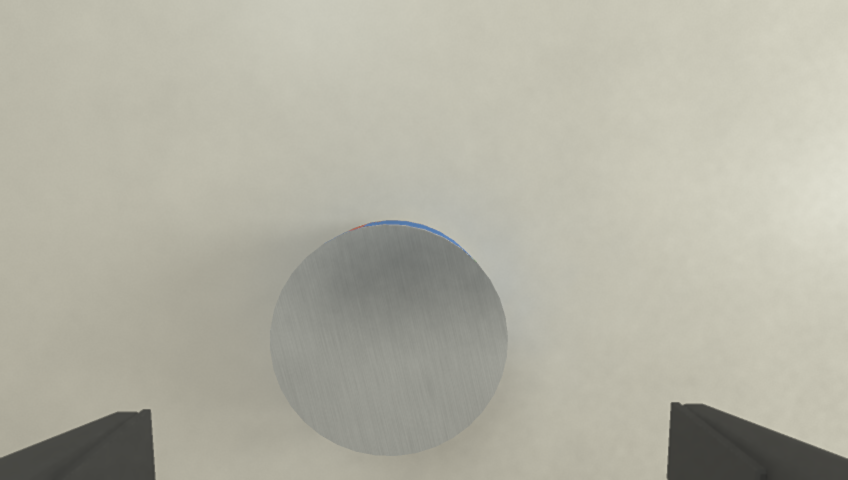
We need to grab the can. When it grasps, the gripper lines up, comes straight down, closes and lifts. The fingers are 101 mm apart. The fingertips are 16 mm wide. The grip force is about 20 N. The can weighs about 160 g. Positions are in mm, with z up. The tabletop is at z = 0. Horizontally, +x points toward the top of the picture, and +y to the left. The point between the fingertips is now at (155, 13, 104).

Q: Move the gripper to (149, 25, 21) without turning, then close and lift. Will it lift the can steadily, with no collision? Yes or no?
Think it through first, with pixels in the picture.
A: Open fingertips: (253, 339) and (512, 336)
Their height above the table: 21 mm
Way in: clear.
The fingers overlap it by 14 mm from their tips.
Width at the pads: 84 mm
Once gripped, the pads press on it head-on.
Weight: about 160 g
Center of mass: (392, 328), 3 mm horizontally from the middle of where it's gripped
The pads can hold that.
Answer: Yes
